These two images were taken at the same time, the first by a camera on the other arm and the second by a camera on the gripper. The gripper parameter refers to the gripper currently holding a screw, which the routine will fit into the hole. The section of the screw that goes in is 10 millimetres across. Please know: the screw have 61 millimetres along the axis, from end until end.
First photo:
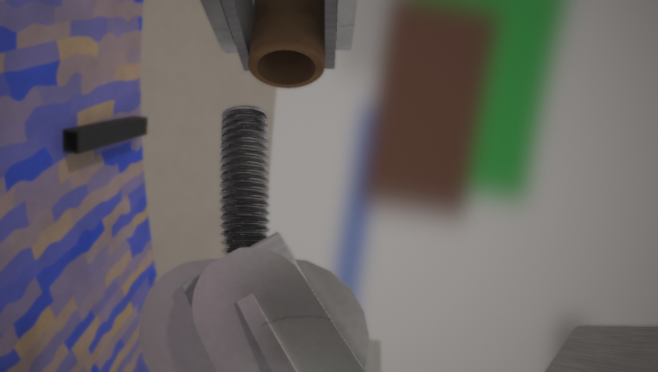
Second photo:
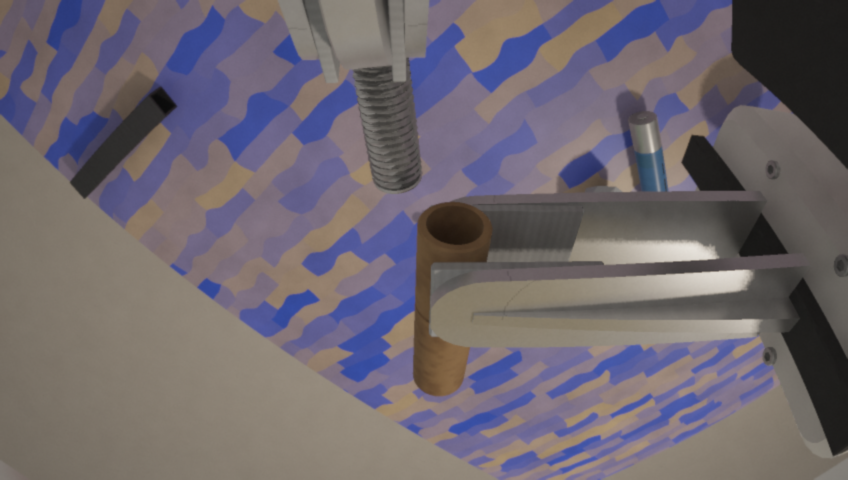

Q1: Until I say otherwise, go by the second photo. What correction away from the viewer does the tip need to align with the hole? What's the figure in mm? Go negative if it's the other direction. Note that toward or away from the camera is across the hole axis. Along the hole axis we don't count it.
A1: -8.9
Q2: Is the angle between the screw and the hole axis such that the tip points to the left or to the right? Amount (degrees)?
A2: 6° right
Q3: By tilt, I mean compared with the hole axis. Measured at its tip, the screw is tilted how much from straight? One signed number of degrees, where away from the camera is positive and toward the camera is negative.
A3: +3°
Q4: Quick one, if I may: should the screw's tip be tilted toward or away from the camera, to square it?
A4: Toward
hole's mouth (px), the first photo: (286, 68)
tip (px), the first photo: (244, 113)
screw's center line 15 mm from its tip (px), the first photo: (244, 184)
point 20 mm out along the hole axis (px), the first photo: (280, 170)
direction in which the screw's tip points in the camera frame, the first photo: [-0.05, -0.98, 0.20]
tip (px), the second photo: (397, 178)
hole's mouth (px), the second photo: (455, 224)
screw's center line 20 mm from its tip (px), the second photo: (384, 89)
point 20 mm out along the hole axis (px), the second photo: (464, 132)
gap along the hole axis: 3.3 mm
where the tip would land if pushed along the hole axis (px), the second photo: (397, 191)
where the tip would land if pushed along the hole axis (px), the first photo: (246, 100)
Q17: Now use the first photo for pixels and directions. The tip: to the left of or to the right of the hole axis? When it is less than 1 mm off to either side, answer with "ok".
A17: left
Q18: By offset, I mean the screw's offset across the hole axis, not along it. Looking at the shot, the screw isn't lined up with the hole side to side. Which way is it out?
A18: Left
